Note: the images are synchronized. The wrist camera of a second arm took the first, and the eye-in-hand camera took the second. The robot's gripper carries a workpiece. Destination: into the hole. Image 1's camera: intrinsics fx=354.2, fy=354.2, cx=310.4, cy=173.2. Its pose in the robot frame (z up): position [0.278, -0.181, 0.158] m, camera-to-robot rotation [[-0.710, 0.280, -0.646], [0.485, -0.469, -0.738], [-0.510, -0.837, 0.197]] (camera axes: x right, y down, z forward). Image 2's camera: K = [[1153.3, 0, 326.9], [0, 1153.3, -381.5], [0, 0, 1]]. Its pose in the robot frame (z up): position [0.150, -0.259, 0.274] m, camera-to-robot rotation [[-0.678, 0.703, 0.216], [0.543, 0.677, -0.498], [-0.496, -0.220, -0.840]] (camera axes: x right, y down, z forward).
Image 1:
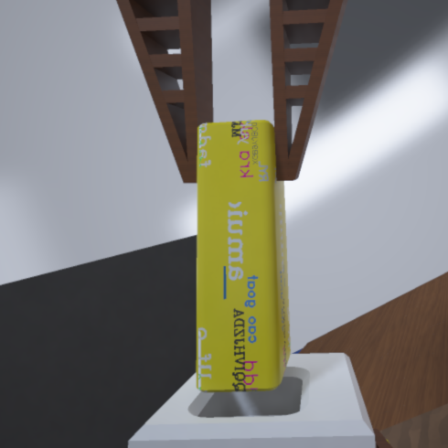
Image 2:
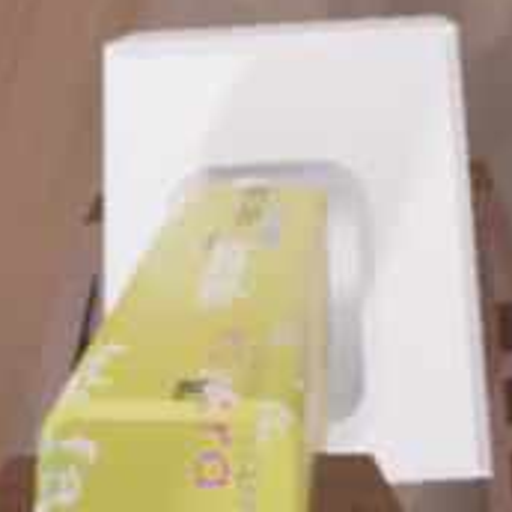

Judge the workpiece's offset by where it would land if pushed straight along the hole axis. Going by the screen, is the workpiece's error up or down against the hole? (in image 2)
The error is up on the screen.

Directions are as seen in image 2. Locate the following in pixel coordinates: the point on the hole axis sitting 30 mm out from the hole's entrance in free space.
(254, 390)

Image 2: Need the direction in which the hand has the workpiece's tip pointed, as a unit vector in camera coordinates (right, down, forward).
[0.03, 0.22, 0.97]

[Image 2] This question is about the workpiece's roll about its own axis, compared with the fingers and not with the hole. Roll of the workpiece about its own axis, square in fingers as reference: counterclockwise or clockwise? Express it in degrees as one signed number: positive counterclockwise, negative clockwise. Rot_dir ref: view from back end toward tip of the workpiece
0

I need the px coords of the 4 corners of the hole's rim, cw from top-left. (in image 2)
(179, 184), (354, 174), (368, 428), (183, 439)

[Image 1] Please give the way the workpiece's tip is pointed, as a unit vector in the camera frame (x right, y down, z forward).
[0.05, 0.99, -0.16]

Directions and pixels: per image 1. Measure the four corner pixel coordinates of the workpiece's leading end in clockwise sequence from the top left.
(227, 356), (288, 354), (276, 390), (197, 392)

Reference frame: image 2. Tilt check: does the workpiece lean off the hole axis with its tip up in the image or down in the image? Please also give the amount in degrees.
3° up

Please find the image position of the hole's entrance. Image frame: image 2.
(271, 303)

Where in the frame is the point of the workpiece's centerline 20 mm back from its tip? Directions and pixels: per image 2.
(233, 362)

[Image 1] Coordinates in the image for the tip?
(248, 371)

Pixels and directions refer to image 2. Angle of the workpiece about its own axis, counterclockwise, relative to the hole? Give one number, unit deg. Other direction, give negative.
-3

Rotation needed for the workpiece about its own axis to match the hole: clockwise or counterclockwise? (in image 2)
counterclockwise

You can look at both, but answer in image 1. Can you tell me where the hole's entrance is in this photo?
(256, 387)

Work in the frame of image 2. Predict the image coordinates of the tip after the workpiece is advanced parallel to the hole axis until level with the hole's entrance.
(252, 288)

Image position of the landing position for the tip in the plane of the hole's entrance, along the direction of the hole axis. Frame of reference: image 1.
(248, 385)

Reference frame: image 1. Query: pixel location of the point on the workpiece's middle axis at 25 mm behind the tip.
(246, 270)

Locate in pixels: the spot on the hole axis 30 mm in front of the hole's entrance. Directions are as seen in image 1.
(257, 263)

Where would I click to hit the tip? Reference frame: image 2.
(251, 296)

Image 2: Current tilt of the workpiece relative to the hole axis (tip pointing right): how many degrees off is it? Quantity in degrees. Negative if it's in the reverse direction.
1

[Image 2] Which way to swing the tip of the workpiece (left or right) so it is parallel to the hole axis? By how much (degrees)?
1° left
